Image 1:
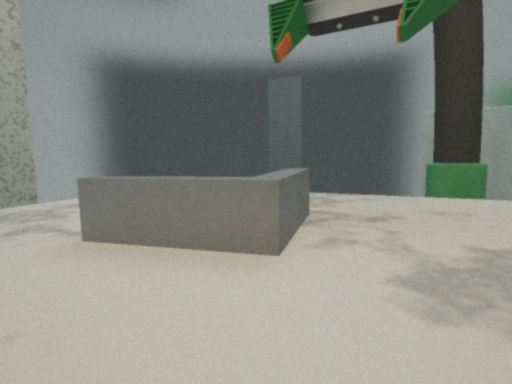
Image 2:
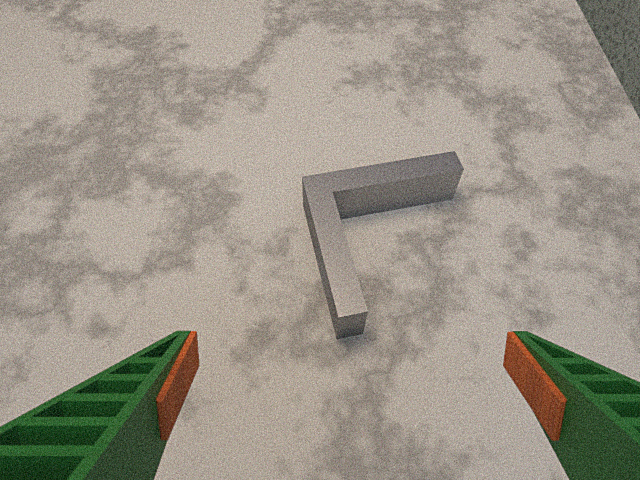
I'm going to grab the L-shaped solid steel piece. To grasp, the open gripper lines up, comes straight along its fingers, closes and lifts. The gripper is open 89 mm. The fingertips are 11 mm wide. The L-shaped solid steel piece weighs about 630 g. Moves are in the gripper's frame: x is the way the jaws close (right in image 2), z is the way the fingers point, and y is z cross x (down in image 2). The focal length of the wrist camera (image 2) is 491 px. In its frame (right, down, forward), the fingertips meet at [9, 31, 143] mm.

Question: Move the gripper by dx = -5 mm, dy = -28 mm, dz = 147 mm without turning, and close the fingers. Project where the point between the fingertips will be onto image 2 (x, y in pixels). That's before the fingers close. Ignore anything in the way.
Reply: [327, 170]

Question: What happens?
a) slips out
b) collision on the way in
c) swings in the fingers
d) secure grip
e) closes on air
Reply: e

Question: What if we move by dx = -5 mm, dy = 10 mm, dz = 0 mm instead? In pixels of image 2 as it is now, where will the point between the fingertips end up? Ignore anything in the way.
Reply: [334, 379]

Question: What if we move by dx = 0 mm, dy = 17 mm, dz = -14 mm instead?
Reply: [353, 430]

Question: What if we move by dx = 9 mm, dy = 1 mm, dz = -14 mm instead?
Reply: [389, 378]

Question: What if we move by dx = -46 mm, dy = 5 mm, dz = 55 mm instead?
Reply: [226, 287]

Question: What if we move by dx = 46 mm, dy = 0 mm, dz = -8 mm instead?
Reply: [519, 363]

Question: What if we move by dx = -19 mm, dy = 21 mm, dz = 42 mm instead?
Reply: [293, 340]

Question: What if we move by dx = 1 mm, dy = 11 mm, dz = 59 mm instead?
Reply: [344, 297]

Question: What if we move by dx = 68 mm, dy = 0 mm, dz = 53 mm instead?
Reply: [514, 279]
